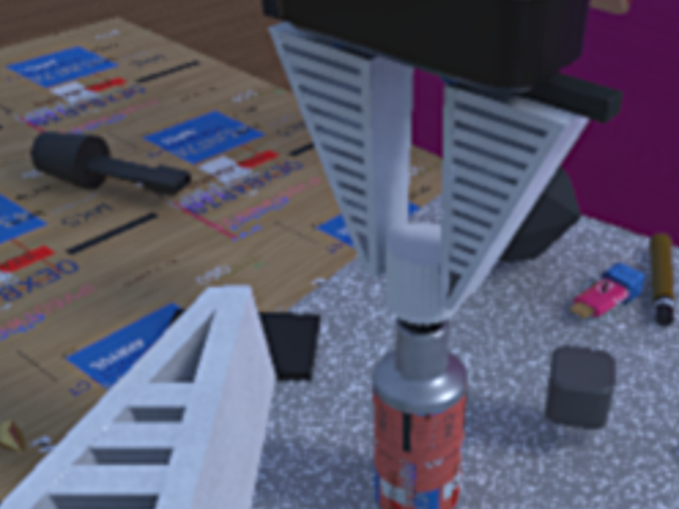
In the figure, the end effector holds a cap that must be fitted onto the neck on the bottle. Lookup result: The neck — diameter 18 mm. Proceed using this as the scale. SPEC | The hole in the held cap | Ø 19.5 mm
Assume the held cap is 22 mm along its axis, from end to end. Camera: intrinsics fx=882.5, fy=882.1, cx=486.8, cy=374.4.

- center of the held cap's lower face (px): [422, 301]
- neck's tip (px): [422, 320]
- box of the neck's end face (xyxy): [395, 304, 449, 336]
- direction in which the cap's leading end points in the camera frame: [-0.07, 0.76, 0.65]
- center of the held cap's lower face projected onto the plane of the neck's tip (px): [422, 320]

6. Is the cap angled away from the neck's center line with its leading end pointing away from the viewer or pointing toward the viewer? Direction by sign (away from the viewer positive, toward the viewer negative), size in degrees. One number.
0

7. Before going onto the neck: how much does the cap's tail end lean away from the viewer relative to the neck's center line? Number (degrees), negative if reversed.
0

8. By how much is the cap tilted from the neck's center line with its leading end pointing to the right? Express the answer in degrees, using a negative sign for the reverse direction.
0
